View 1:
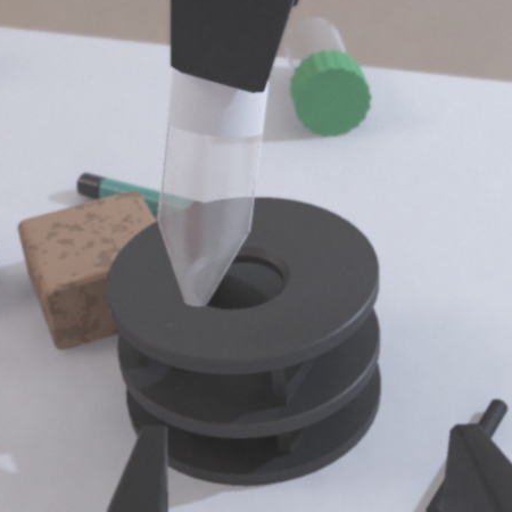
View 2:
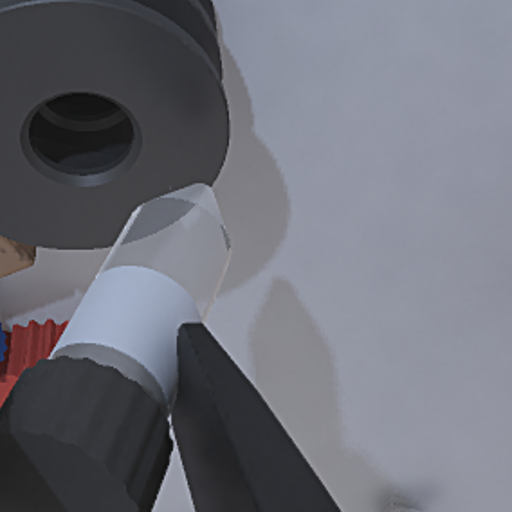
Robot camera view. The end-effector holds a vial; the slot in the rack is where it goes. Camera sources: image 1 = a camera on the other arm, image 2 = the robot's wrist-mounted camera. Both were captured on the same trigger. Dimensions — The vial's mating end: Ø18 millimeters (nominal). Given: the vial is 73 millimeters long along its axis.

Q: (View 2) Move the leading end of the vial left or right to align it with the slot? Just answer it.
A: left
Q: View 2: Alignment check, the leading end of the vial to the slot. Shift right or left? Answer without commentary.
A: left
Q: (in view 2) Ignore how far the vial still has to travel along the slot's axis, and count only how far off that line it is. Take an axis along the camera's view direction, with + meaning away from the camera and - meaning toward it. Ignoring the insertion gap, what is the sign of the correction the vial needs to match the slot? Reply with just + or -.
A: -
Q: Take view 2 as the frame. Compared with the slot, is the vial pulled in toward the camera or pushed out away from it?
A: Pushed out
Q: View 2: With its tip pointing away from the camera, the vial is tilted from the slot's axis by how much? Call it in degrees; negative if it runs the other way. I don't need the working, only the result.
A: 9
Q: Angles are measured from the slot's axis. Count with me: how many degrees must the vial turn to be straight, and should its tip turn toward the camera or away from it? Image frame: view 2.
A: 9 degrees, toward the camera.
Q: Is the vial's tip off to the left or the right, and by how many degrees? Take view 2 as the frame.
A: The right, 18°
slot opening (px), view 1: (237, 276)
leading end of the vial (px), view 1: (195, 302)
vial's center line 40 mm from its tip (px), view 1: (217, 104)
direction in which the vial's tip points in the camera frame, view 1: [-0.11, 0.95, 0.30]
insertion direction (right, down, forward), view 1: [0.09, 0.83, 0.55]
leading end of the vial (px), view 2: (201, 193)
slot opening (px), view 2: (80, 140)
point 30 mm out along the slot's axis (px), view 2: (74, 253)
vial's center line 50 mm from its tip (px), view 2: (113, 376)
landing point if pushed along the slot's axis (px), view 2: (198, 158)
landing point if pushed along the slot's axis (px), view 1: (200, 341)
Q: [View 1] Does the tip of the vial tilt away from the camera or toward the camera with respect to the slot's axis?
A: toward
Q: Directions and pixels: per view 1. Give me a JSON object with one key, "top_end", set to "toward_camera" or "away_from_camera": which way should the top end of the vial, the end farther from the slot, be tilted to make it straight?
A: {"top_end": "toward_camera"}
